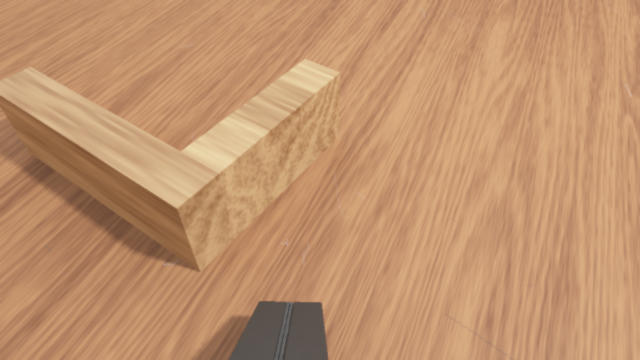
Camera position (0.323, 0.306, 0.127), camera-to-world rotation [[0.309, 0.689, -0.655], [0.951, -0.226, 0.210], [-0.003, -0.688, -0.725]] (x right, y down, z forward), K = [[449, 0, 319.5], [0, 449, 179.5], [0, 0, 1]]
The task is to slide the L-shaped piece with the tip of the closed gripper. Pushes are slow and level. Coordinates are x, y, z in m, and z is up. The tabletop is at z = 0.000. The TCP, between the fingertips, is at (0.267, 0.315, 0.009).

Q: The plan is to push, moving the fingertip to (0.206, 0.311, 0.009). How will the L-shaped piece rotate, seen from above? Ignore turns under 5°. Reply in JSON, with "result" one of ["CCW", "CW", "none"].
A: {"result": "CCW"}
